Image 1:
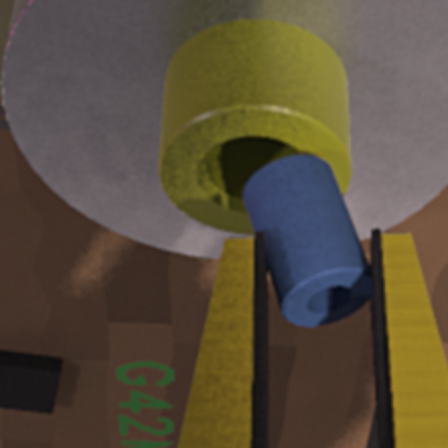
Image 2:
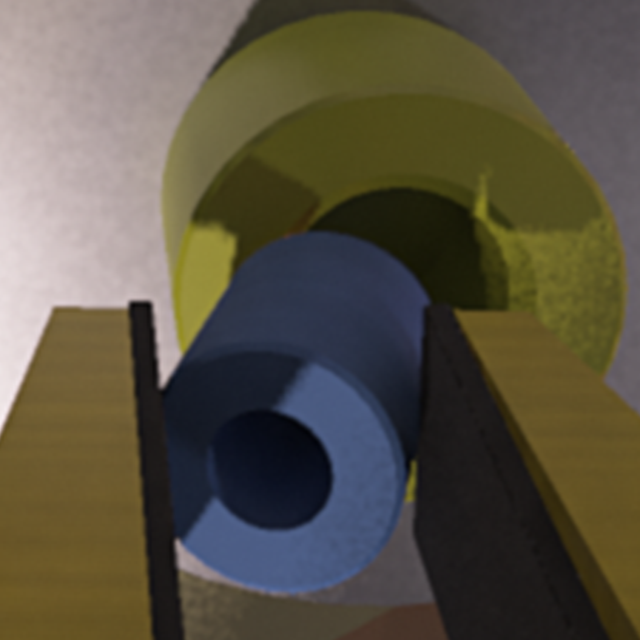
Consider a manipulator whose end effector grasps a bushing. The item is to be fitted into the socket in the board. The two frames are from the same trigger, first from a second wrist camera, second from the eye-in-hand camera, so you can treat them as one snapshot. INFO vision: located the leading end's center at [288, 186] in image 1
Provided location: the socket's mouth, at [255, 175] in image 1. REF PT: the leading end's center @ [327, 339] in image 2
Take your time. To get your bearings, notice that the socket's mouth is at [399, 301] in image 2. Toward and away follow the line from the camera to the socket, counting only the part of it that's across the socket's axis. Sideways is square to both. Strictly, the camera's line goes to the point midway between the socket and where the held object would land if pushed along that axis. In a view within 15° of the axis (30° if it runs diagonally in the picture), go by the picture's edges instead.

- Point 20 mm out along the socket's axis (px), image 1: [253, 309]
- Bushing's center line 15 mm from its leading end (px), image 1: [325, 287]
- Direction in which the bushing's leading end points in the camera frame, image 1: [-0.29, -0.78, 0.55]
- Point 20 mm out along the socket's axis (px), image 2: [482, 497]
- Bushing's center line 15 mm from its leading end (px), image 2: [276, 454]
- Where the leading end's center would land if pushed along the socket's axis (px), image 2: [320, 317]
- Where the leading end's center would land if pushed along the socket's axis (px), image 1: [288, 169]

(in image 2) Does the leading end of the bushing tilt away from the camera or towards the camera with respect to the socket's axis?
Away

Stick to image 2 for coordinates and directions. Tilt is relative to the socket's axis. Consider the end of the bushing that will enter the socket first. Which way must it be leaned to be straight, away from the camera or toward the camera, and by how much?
Toward the camera, 10°

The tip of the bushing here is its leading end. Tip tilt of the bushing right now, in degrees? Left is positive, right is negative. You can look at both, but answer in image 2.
-13°

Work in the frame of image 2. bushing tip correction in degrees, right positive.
-13
